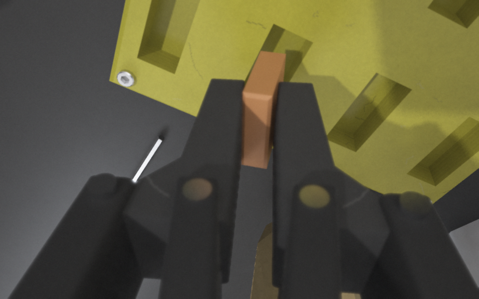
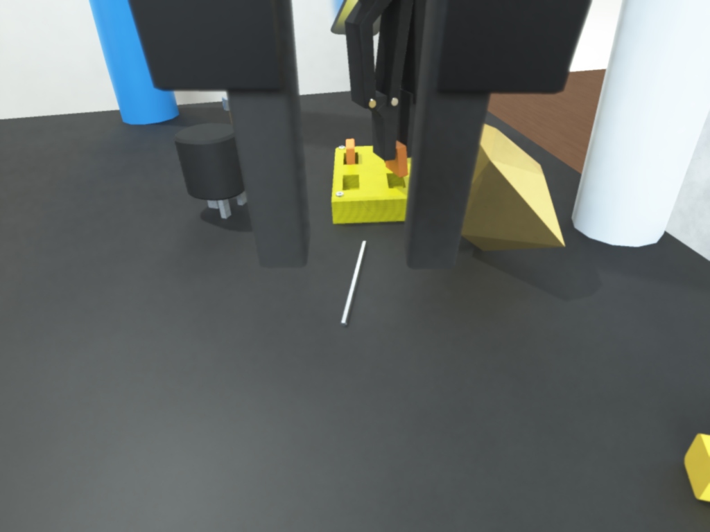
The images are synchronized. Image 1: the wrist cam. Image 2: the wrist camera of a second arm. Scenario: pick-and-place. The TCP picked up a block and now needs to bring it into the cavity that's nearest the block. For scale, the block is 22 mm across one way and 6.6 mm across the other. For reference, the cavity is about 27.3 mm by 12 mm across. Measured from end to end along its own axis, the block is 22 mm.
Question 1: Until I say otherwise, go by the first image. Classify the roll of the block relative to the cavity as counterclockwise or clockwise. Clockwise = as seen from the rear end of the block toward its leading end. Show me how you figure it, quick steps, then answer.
Across its leading end, its midline runs from (262, 86) to (280, 88)
Matched to the cavity, that would run from (262, 83) to (279, 91)
So it's rolled about 22° counterclockwise
Final answer: counterclockwise
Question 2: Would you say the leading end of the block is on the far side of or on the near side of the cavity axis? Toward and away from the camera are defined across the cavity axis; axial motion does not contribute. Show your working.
The first image: leading end at (271, 87), cavity at (271, 73)
The second image: leading end at (396, 171), cavity at (395, 180)
Let g be the gap along the axis, d the offset away from the first image's camera, and s the offset to the right in the first image
s ≈ 0.5 mm
In the first image it looks 3.8 mm out along the axis: 0.5 g + 0.87 d = 3.8
In the second image it looks 5.8 mm out along the axis: 0.92 g - 0.36 d + 0.16 s = 5.8
Solving: g = 6.5 mm, d = 0.6 mm
Final answer: far side
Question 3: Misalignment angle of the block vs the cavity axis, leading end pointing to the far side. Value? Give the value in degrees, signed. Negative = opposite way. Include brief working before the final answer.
If it were straight, the block would be seen about 32° from end-on
It's seen about 32° from end-on
Its rear end leans 32 - 32 = 0°
Final answer: 0
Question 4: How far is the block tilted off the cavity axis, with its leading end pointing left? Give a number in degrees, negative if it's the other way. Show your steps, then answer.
Leading end at (271, 87)
20 mm back along its center line: (256, 130)
If it were straight, that would be at (265, 131)
The difference has a component of 8.6 px left
At about 4.18 px/mm, that's 8.6 / 4.18 = 2.1 mm
Its rear end leans asin(2.1 / 20) = 6° that way, so its leading end points right
Final answer: -6
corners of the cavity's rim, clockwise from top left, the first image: (273, 23), (313, 42), (269, 114), (234, 100)
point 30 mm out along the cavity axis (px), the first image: (262, 138)
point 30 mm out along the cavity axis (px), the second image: (396, 138)
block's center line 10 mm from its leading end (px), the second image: (395, 158)
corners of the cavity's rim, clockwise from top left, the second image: (386, 173), (402, 172), (406, 187), (388, 188)
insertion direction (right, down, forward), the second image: [0.04, 0.83, 0.55]
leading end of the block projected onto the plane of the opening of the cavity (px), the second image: (396, 180)
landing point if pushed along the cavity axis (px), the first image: (272, 75)
